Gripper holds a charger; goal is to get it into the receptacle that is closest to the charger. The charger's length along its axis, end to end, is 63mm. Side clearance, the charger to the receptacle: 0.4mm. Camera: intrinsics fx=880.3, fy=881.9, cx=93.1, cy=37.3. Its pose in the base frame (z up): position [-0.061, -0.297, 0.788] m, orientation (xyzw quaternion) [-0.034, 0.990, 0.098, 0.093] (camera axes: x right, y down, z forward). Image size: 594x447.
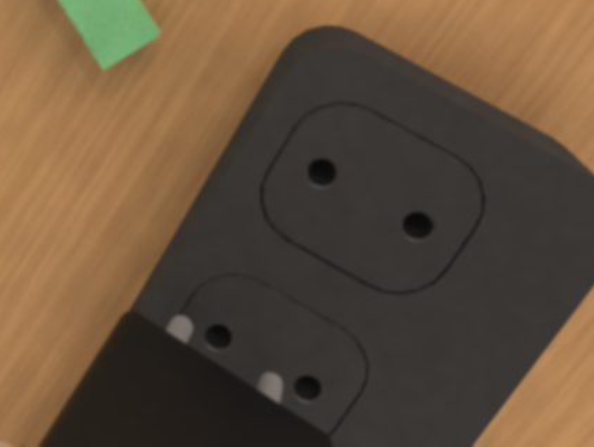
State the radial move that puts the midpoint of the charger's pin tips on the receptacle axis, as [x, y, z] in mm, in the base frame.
[-7.0, 2.3, 0.0]
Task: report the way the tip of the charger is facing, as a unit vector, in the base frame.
[-0.12, 0.05, -0.99]
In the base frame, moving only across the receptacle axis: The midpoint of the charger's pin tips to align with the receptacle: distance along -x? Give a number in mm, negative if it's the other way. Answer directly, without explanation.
7.0
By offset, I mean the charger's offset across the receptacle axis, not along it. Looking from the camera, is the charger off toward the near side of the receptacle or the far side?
Near side
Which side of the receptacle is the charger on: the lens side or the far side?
the lens side
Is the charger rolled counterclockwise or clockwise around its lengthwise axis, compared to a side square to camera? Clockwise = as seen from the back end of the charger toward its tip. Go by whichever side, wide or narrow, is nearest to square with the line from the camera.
clockwise
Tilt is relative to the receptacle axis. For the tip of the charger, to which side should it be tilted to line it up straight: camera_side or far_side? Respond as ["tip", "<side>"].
["tip", "camera_side"]
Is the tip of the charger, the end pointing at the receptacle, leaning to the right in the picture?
Yes
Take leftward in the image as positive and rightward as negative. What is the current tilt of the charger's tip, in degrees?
-7°
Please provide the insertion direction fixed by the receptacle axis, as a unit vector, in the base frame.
[0.00, 0.00, -1.00]
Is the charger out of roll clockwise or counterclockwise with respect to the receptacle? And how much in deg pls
counterclockwise, 1°
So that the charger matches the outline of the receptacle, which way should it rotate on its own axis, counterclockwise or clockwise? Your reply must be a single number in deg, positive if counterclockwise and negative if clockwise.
-1
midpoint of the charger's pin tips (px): (226, 353)
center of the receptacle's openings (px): (262, 363)
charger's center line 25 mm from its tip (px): (201, 426)
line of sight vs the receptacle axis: 31°
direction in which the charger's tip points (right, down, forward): [0.30, -0.13, 0.95]
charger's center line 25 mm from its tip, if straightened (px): (218, 437)
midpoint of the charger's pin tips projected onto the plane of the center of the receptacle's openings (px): (226, 347)
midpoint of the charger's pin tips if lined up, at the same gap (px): (262, 370)
